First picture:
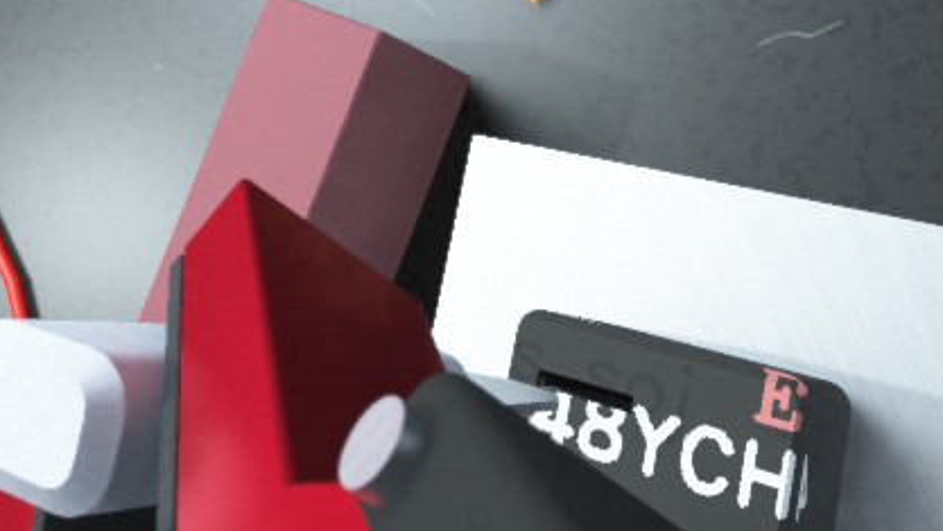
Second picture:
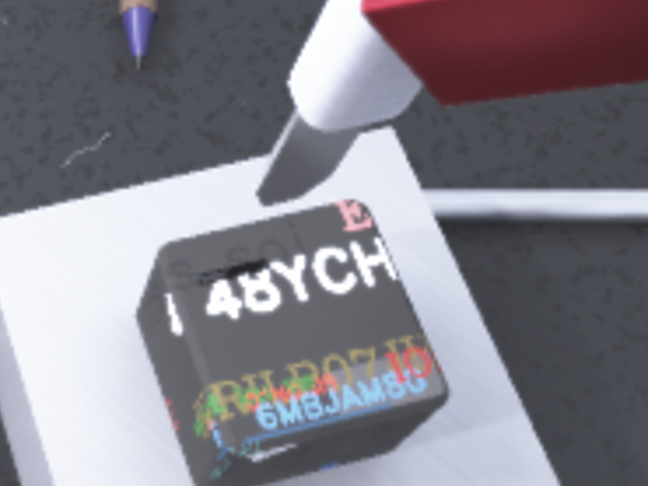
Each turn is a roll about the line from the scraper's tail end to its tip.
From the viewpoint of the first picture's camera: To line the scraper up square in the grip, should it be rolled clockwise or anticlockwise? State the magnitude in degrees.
32° clockwise
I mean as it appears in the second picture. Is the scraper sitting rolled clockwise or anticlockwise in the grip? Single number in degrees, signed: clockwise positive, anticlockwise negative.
-32
